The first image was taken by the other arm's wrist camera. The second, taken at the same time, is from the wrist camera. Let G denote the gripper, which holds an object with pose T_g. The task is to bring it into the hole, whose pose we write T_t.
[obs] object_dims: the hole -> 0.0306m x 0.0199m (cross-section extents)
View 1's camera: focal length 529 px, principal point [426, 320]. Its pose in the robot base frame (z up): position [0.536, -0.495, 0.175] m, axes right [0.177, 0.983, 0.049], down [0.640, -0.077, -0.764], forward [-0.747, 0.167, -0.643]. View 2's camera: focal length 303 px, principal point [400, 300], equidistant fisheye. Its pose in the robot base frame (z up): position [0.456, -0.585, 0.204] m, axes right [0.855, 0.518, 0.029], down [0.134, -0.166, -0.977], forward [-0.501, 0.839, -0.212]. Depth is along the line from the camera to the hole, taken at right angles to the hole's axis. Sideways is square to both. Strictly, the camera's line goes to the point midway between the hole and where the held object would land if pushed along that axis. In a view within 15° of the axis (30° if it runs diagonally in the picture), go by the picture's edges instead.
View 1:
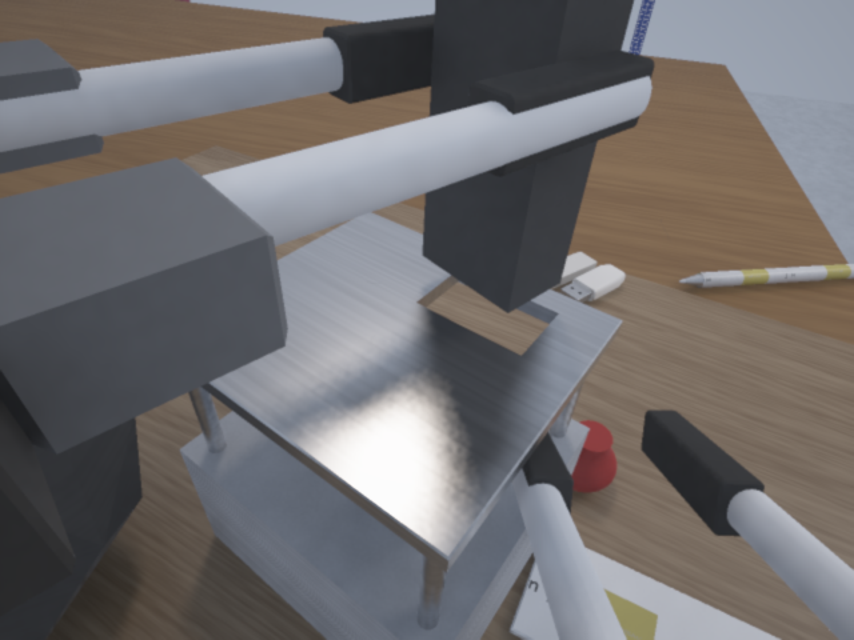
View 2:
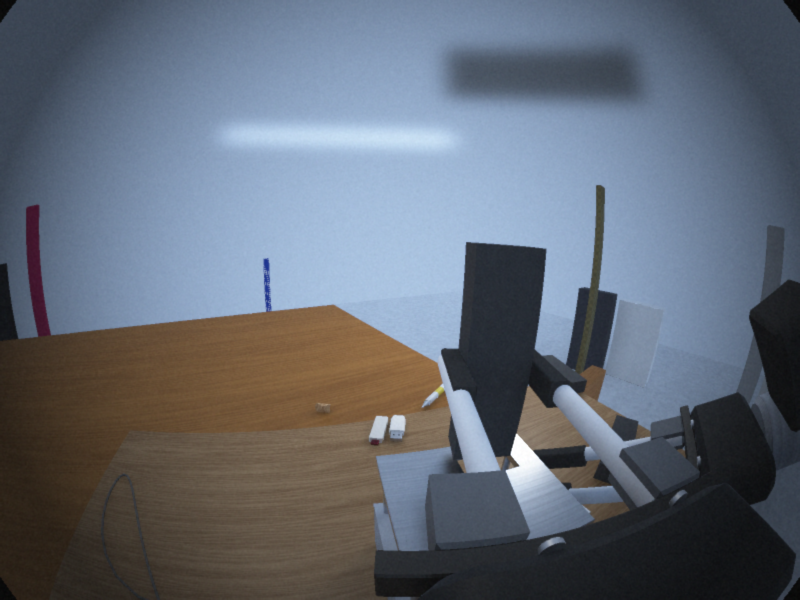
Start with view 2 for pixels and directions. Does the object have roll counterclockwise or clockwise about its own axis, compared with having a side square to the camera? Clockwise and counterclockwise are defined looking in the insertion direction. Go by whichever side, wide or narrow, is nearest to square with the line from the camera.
Counterclockwise
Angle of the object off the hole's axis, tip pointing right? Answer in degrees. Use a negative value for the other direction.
0
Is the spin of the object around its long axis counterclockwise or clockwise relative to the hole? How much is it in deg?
Clockwise, 12°
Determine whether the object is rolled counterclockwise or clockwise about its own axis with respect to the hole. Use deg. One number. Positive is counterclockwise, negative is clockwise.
-12
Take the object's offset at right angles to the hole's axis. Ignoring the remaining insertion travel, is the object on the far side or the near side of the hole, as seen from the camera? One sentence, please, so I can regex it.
It is on the far side.
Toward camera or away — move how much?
3 mm toward the camera.
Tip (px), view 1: [489, 269]
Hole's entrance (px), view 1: [487, 308]
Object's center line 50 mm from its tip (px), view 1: [521, 57]
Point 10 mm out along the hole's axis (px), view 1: [492, 275]
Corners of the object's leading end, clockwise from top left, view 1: [422, 255], [474, 232], [560, 283], [507, 313]
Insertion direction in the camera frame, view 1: [-0.05, 0.76, 0.64]
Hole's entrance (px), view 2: [487, 461]
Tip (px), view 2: [478, 446]
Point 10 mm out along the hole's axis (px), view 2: [490, 447]
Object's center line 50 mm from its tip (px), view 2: [493, 361]
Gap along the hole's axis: 0.7 cm
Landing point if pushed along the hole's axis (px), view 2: [476, 456]
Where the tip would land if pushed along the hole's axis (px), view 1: [486, 291]
